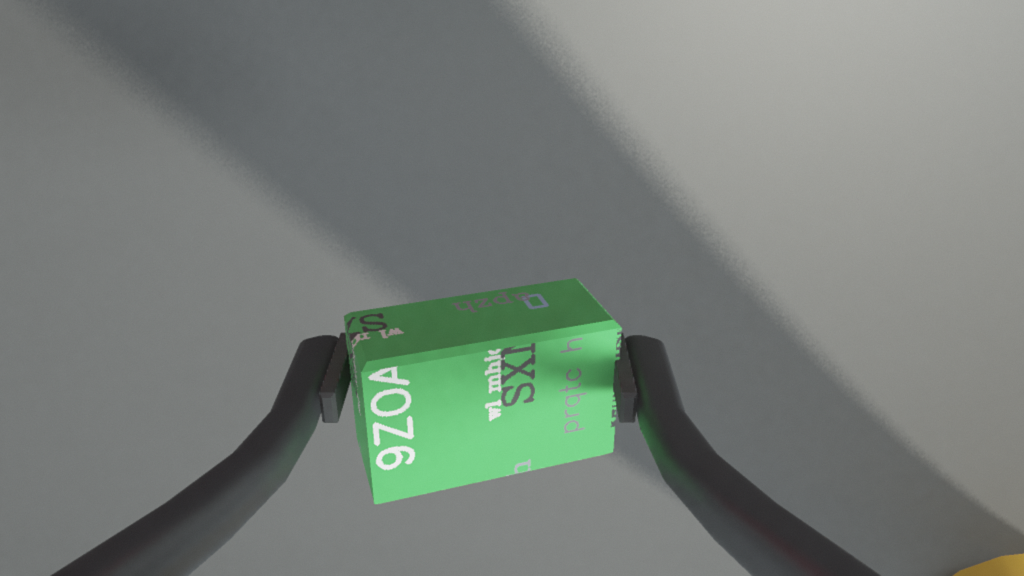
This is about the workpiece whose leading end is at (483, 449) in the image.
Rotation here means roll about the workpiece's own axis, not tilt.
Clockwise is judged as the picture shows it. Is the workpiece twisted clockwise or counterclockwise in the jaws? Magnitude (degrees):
counterclockwise, 18 deg
